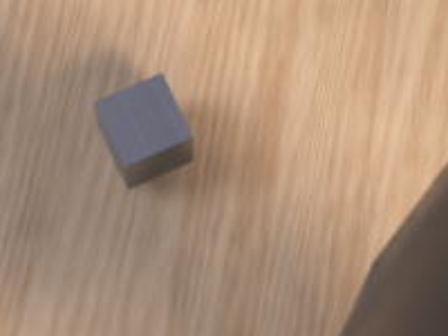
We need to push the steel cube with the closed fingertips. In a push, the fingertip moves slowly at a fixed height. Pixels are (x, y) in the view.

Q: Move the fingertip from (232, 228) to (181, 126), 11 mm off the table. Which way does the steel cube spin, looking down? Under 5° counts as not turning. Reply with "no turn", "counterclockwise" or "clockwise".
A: counterclockwise

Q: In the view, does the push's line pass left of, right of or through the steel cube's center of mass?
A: Right of it
